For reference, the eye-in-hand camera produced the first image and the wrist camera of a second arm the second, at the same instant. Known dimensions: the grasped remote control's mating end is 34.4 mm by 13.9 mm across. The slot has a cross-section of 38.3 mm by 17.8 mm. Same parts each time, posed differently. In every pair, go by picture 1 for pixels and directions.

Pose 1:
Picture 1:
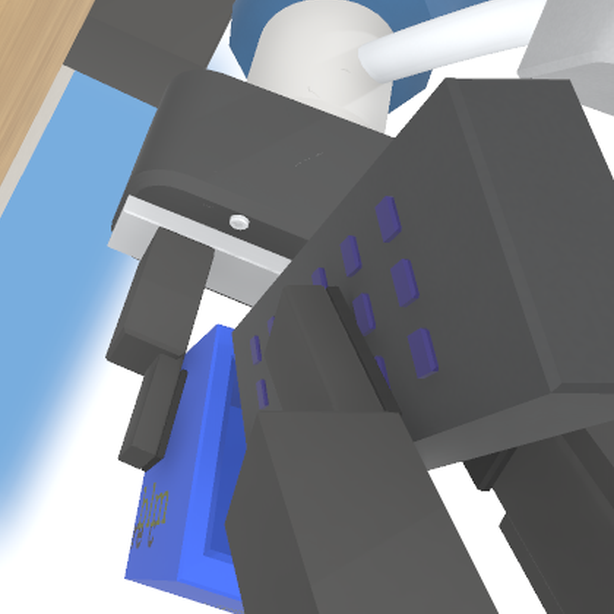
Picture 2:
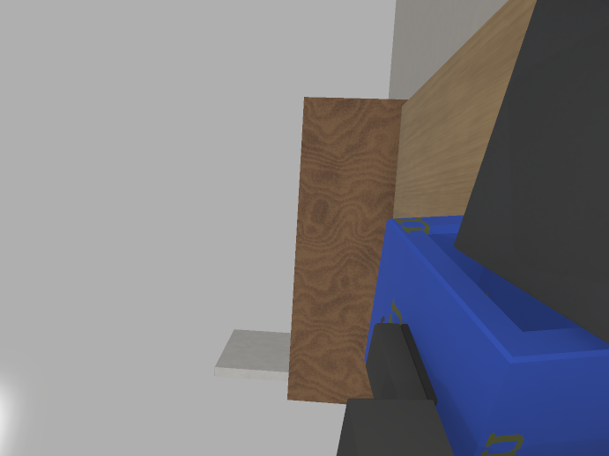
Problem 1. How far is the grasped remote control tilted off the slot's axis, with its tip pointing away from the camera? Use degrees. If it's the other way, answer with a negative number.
4

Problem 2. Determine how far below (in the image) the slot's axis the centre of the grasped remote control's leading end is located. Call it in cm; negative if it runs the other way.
-0.9

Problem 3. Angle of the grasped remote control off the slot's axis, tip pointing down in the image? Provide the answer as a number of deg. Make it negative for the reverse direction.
2

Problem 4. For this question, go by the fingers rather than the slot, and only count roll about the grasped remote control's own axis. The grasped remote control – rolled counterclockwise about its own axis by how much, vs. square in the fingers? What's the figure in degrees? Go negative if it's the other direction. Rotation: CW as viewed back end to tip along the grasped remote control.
0

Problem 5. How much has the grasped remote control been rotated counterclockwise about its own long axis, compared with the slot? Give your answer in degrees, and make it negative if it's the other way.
15

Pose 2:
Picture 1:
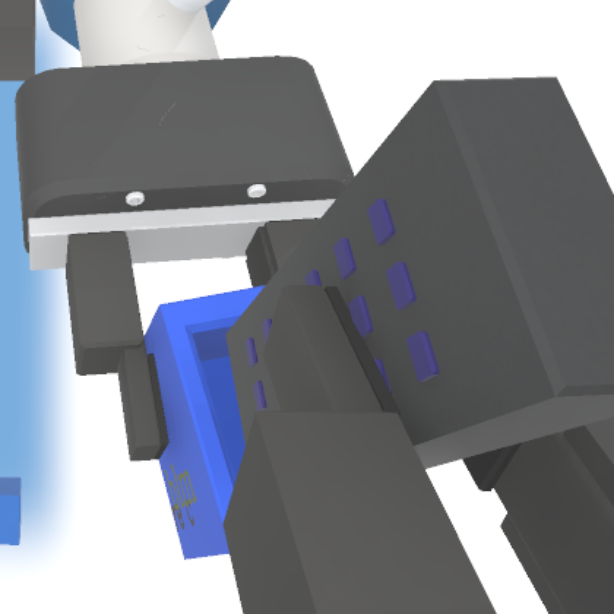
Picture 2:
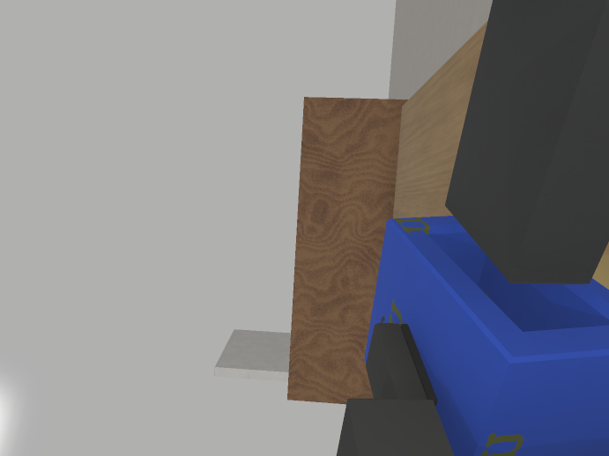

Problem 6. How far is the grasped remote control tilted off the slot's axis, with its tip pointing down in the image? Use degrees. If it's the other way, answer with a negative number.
0

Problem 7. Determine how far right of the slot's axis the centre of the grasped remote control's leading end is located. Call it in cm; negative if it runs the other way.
0.1

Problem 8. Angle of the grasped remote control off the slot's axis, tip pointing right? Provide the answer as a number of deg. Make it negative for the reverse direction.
0

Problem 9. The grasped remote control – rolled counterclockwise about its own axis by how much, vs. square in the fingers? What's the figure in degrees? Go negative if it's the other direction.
3

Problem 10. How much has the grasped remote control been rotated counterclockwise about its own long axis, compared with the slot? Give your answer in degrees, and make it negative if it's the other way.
-8

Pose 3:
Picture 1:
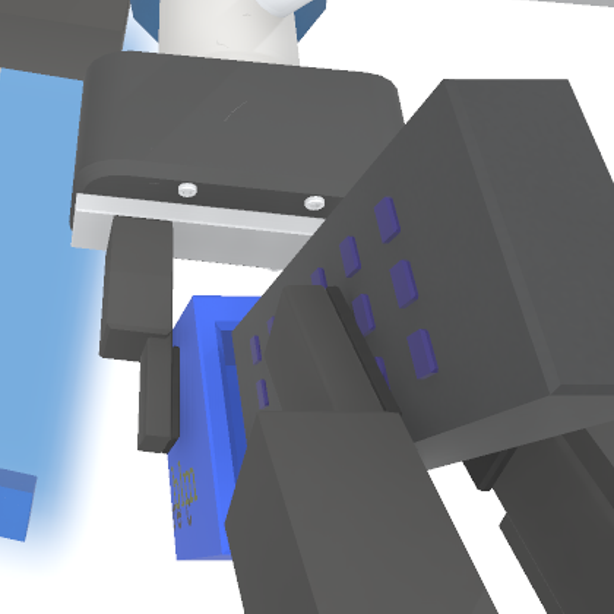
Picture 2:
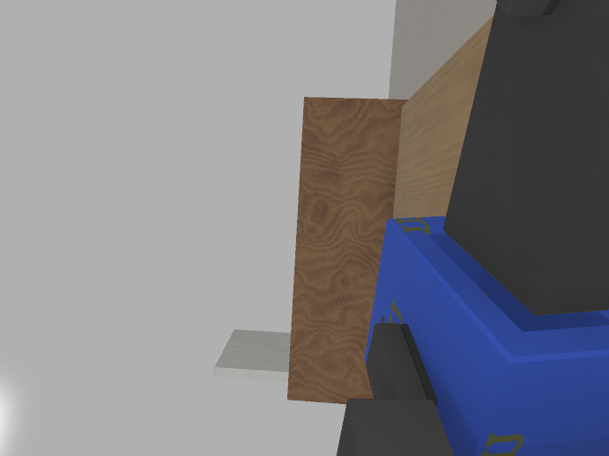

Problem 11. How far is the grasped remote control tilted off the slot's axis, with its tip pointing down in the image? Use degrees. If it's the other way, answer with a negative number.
0

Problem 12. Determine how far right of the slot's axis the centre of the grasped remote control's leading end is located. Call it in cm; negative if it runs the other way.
0.0

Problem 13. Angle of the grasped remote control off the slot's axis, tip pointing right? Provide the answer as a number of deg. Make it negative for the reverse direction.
0

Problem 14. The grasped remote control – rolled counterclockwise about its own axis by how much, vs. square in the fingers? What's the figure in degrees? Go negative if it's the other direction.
0

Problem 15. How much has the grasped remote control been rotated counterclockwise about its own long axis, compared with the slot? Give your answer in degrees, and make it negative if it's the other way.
0

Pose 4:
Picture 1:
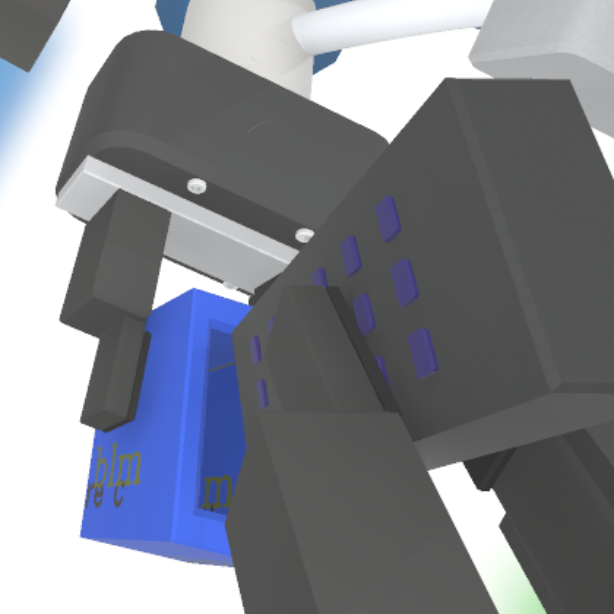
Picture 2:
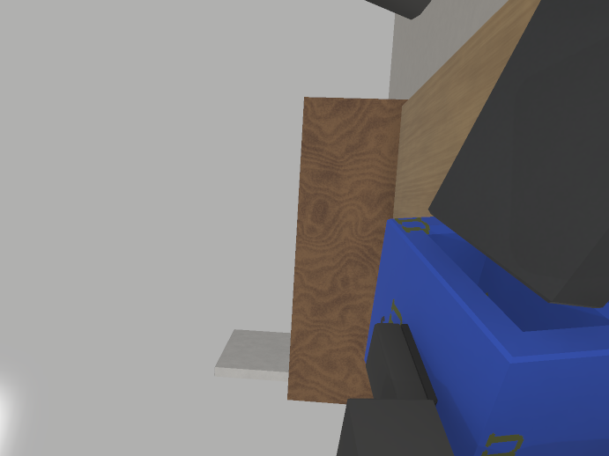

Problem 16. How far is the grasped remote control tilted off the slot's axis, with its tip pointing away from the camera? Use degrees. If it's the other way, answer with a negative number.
16

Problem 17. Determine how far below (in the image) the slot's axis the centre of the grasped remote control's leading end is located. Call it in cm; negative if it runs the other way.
-0.1

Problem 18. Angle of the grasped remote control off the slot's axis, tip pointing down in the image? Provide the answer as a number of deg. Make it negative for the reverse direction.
7

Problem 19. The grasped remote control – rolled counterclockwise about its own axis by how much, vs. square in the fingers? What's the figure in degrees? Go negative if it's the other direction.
0

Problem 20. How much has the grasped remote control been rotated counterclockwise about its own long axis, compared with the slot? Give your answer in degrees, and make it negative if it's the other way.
11

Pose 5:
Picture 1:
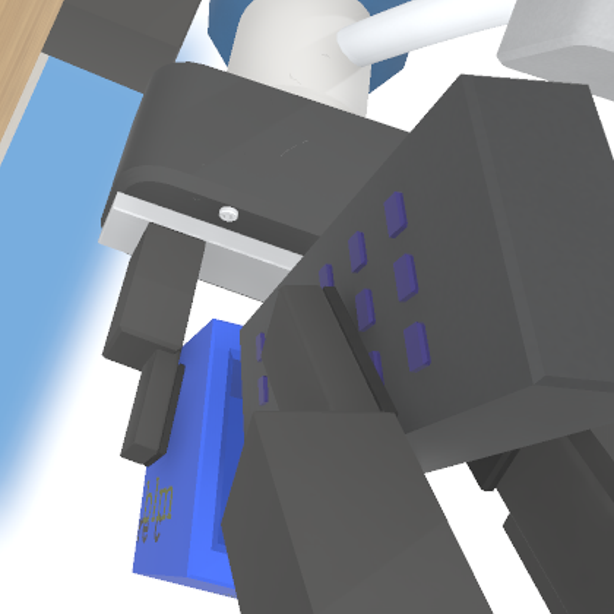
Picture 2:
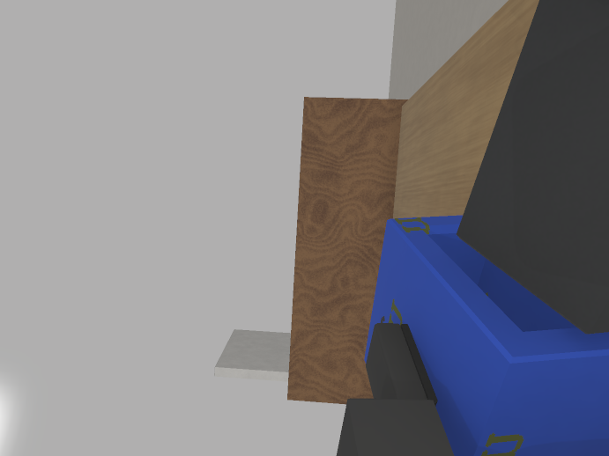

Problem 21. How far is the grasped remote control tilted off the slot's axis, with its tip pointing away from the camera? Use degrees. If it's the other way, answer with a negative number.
4

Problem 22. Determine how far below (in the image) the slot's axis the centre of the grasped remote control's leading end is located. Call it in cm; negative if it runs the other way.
-0.7

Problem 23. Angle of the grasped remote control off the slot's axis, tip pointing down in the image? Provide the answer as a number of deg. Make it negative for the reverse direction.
3

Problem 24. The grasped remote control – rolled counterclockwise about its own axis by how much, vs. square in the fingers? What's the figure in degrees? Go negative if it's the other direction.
-5

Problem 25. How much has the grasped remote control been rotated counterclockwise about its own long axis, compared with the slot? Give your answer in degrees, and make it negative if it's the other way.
7

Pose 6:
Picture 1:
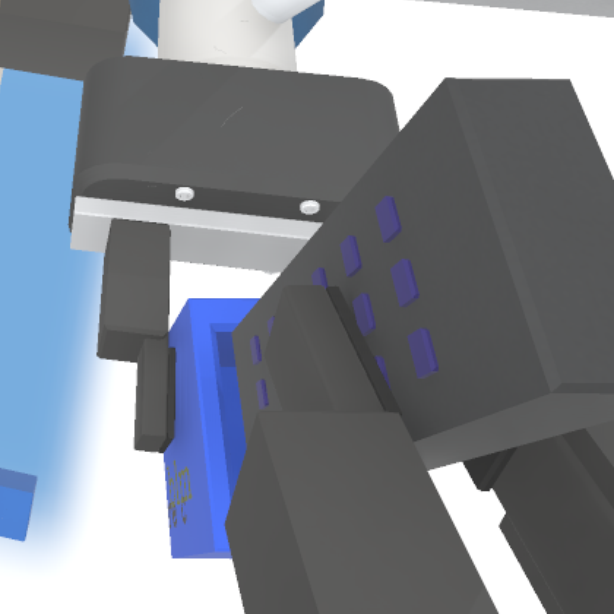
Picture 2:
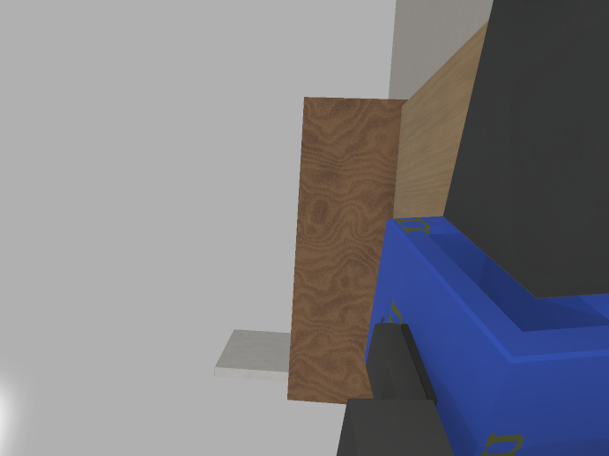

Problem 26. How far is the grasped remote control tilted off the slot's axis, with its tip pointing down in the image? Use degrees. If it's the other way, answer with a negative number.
0

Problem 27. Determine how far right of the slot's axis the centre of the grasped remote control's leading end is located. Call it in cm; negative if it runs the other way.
0.0

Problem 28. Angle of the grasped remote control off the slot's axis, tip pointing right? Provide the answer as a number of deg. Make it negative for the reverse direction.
0

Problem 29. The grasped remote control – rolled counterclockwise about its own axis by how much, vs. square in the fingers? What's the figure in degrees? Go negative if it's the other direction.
0

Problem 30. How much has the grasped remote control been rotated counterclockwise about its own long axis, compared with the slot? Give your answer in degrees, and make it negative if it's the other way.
0
